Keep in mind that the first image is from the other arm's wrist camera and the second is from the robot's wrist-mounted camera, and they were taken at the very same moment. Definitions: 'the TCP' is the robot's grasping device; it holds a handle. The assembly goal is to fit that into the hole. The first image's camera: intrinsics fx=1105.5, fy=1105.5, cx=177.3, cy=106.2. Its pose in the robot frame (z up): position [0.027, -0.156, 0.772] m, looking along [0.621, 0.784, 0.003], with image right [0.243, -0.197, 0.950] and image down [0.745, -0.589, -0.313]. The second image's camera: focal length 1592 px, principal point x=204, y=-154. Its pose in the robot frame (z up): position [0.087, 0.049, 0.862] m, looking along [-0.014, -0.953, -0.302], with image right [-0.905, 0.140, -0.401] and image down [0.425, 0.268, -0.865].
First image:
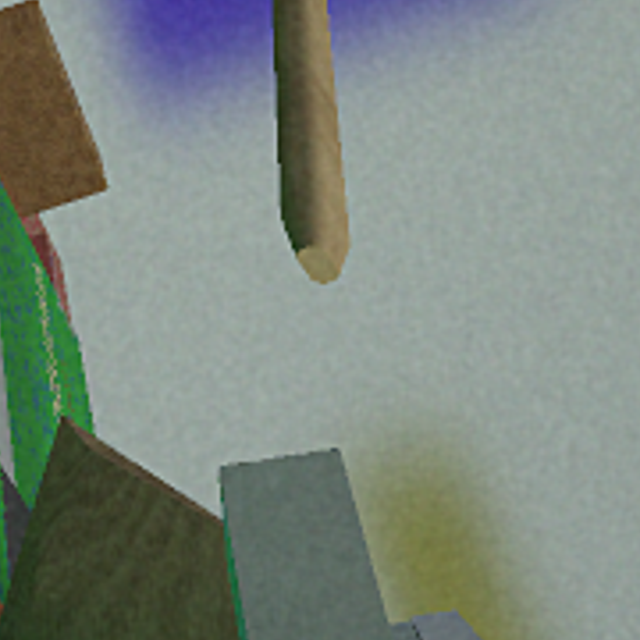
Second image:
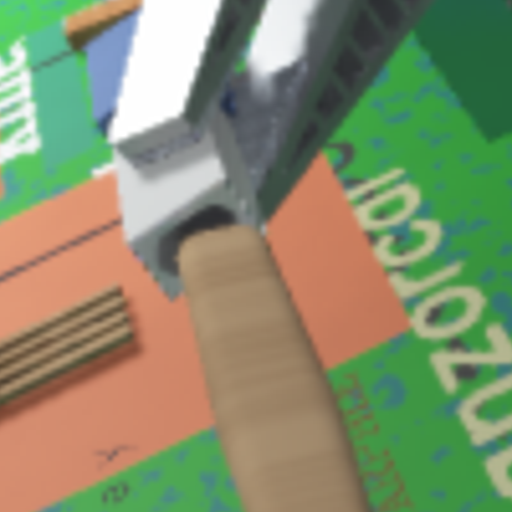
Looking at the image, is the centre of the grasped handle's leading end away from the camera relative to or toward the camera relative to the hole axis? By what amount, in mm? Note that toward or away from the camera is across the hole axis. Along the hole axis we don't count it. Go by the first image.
toward, 4 mm
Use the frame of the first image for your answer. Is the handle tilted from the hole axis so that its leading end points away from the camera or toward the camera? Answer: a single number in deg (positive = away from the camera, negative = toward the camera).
3.1
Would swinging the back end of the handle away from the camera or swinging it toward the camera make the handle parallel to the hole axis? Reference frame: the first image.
away
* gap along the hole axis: 19 mm
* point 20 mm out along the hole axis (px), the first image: x=236, y=307
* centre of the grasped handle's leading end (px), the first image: x=318, y=265
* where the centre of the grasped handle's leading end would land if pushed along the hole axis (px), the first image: x=375, y=451
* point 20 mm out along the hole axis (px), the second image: x=218, y=329
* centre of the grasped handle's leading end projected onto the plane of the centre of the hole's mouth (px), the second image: x=199, y=166
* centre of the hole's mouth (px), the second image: x=197, y=241
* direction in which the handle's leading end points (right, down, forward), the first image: [-0.04, 0.69, -0.73]
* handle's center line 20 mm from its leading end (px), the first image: x=307, y=107
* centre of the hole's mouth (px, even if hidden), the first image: x=279, y=505
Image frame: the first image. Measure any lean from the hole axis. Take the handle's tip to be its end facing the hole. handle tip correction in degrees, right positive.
10.2
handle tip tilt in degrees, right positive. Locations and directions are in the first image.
-10.2
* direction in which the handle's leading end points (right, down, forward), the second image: [-0.08, -0.02, 1.00]
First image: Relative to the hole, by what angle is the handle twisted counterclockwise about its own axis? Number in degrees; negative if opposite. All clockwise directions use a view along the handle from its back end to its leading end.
-24.1
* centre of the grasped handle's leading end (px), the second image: x=219, y=242
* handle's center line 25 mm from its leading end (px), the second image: x=246, y=322
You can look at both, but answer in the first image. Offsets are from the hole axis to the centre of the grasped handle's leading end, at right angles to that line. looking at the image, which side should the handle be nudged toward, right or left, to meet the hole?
left
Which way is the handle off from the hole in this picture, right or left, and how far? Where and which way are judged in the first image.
Right, 8 mm
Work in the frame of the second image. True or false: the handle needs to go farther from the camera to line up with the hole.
True
